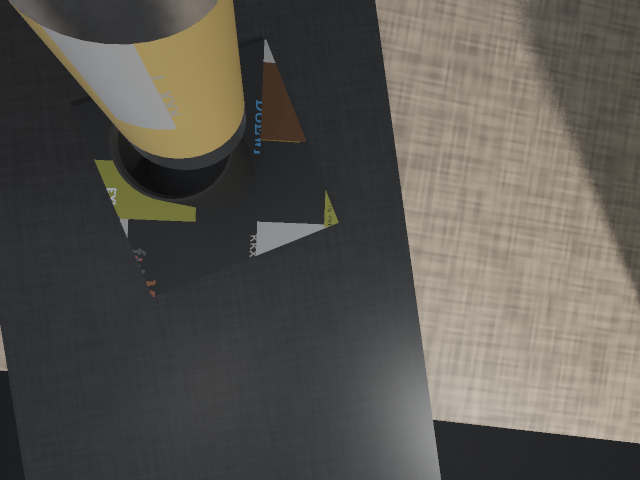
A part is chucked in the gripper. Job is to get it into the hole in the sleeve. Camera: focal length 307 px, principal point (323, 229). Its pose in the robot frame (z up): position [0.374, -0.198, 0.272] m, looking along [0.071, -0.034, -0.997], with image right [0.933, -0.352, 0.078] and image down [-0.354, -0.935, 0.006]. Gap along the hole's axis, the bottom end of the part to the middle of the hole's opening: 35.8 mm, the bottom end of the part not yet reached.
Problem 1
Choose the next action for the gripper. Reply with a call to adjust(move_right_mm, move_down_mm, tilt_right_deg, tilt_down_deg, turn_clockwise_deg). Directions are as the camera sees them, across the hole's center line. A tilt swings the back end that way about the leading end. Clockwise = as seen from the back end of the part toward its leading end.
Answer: adjust(-21.1, 1.0, -6, 14, 0)

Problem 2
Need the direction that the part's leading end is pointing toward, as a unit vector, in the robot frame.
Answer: [-0.18, -0.19, -0.97]

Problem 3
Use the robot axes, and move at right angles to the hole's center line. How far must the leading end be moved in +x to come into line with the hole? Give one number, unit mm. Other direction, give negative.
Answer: -20.1

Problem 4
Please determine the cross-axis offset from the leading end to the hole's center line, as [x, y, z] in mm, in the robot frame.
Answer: [-20.1, 6.5, 0.0]

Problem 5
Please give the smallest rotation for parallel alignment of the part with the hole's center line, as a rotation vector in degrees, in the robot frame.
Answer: [11, -10, 0]

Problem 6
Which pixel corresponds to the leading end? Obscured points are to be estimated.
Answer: (187, 118)

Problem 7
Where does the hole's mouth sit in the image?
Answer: (172, 141)

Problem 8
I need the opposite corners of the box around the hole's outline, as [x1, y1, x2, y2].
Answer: [115, 87, 227, 195]

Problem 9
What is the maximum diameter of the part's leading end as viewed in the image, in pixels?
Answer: 112 px

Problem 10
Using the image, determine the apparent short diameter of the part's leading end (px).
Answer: 94 px

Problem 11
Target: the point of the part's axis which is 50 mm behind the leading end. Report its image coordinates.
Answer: (148, 26)

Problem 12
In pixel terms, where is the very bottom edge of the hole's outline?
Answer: (172, 195)

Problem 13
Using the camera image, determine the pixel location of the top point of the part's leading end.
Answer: (190, 73)

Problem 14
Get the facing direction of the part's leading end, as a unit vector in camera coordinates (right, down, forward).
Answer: [-0.17, 0.23, 0.96]

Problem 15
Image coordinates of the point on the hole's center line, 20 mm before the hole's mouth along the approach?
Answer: (156, 130)

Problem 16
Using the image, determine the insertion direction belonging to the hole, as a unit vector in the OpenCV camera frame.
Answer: [-0.08, -0.01, 1.00]

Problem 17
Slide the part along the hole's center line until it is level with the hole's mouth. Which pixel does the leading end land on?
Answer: (209, 140)

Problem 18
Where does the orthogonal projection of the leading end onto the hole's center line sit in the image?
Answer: (140, 119)

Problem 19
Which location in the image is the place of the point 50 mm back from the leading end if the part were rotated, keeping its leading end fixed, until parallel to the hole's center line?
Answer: (128, 60)

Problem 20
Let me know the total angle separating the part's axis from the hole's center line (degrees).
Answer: 15 degrees
